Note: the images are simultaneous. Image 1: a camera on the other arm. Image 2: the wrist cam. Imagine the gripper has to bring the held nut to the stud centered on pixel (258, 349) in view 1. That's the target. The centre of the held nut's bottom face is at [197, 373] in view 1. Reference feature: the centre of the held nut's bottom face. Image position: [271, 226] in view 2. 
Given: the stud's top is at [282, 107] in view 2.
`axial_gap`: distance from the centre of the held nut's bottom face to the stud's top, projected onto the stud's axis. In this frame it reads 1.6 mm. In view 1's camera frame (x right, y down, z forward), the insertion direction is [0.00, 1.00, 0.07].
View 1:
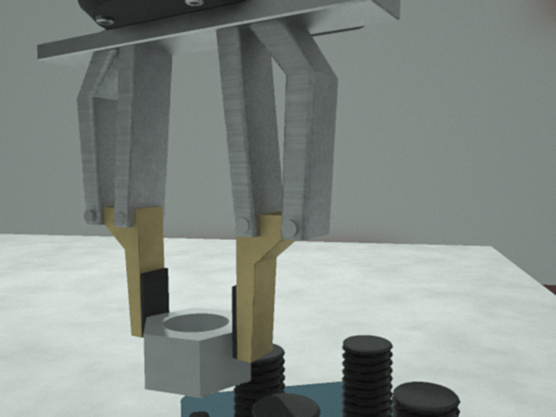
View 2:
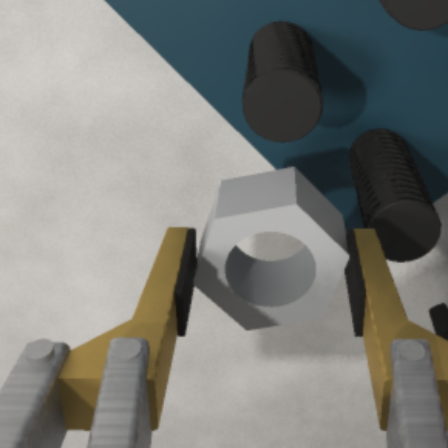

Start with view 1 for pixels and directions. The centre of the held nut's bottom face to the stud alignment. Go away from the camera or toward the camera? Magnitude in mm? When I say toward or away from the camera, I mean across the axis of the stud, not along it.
24.7 mm away

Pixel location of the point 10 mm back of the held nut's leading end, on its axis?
[196, 343]

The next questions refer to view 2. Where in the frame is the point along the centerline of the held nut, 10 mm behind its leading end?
[270, 251]

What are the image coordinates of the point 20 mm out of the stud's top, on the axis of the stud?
[283, 146]

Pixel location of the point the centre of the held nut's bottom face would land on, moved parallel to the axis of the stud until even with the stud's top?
[271, 223]

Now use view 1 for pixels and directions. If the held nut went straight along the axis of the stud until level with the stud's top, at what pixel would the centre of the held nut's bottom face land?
[197, 378]
